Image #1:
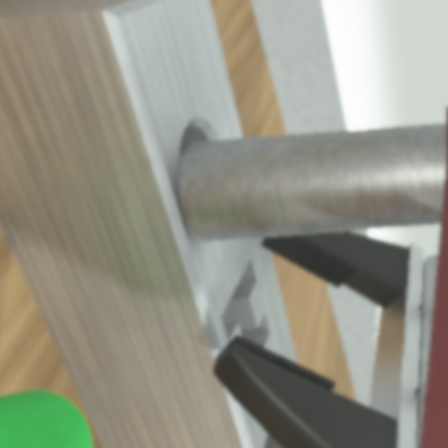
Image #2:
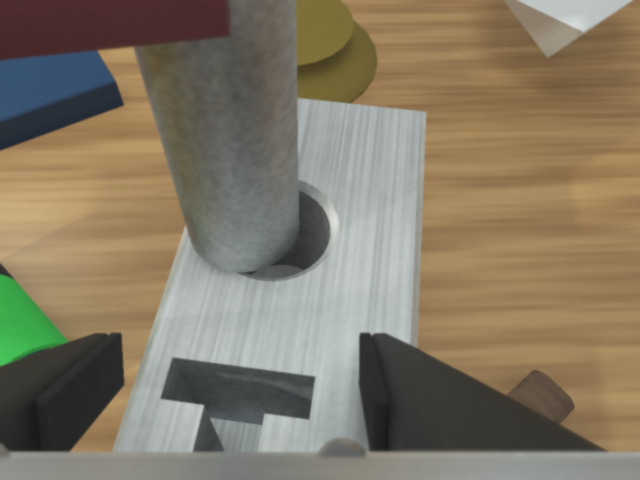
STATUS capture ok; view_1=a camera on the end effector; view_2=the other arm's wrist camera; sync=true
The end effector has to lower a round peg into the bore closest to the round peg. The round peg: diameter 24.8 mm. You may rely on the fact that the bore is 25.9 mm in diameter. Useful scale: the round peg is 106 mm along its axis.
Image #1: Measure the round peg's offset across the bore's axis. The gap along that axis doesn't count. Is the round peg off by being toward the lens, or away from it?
Toward the lens, 5 mm.
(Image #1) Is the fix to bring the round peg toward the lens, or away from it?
Away from the lens, 5 mm.
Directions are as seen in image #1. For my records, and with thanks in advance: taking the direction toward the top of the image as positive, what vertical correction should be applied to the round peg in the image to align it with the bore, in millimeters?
+4 mm
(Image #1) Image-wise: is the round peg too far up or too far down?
Too far down
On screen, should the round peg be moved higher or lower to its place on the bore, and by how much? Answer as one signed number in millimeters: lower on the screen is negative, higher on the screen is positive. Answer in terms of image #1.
+4 mm
